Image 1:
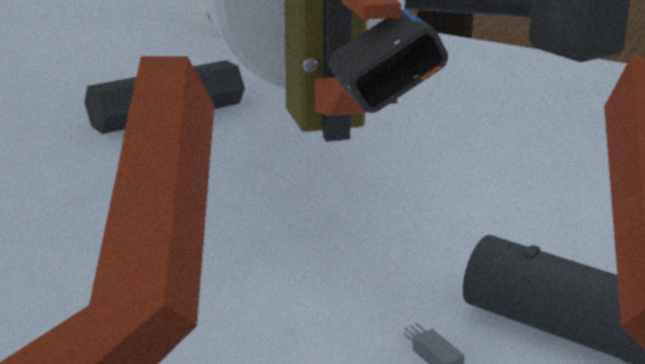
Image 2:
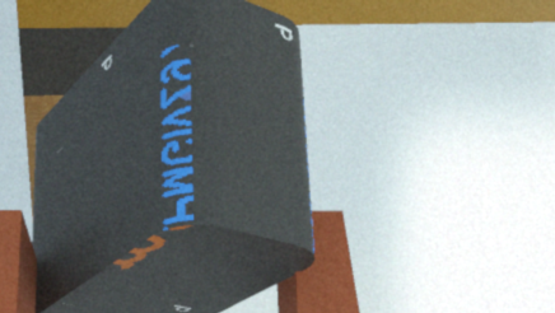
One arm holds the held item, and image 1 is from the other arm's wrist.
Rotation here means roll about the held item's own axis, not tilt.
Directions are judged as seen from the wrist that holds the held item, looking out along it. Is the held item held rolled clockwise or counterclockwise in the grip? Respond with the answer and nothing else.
clockwise
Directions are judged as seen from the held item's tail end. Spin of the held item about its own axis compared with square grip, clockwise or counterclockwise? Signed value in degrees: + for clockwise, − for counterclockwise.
31
